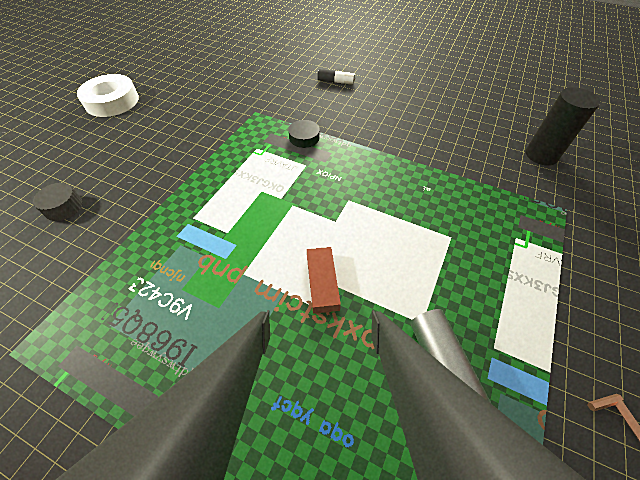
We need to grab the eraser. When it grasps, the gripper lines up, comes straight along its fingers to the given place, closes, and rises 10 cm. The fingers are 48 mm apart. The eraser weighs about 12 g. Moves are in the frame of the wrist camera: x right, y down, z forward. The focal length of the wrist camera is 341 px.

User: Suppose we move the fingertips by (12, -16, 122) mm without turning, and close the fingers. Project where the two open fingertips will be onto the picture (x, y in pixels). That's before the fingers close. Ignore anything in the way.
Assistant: (306, 268) and (363, 268)

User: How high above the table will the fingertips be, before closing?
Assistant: 15 mm

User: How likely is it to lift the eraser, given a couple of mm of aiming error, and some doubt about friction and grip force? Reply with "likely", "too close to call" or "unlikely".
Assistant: likely

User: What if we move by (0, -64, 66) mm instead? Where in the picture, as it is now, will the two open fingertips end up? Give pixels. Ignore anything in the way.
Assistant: (284, 203) and (356, 203)

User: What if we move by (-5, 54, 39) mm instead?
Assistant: (271, 400) and (353, 400)

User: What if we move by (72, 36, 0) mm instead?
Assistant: (421, 400) and (523, 400)

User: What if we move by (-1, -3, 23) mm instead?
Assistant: (275, 308) and (364, 309)

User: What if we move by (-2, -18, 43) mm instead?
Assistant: (276, 276) and (357, 276)

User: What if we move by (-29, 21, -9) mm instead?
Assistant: (201, 376) and (309, 376)

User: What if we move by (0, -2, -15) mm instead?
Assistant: (264, 328) and (376, 328)

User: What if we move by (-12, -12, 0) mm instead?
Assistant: (243, 298) and (345, 298)
